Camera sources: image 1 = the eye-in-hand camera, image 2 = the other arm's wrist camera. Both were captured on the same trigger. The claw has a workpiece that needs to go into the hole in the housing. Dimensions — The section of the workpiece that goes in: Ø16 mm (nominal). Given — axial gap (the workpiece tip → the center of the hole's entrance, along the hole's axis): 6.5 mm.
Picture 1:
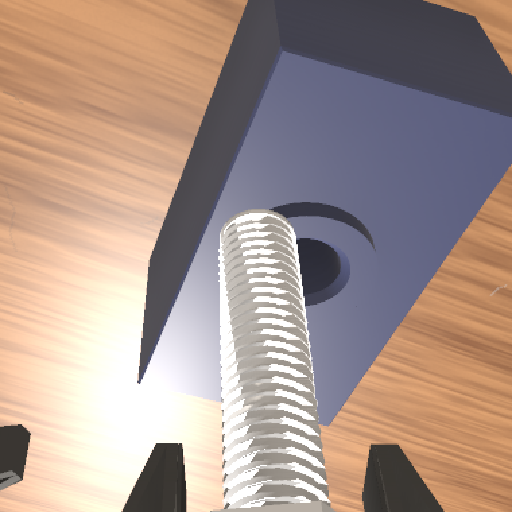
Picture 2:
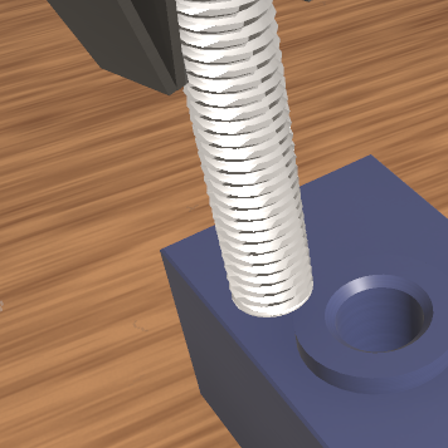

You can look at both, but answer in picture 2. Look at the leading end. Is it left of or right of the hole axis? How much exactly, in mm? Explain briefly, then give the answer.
Leading end at (272, 289), hole at (379, 312)
Gap along the axis ≈ 6.5 mm
Pushed straight in, it lands at (277, 312)
Its miss has a component of 101.3 px left
Scale that way ≈ 5.18 px/mm
Offset = 101.3 / 5.18 = 19.6 mm
Answer: 19.6 mm left
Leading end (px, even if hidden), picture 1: (257, 236)
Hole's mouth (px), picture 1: (303, 273)
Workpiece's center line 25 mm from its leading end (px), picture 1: (263, 325)
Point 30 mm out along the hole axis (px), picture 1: (317, 378)
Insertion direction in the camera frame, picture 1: [0.05, -0.60, 0.80]
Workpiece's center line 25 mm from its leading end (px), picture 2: (253, 187)
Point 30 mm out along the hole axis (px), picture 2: (369, 193)
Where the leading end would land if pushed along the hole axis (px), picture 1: (255, 216)
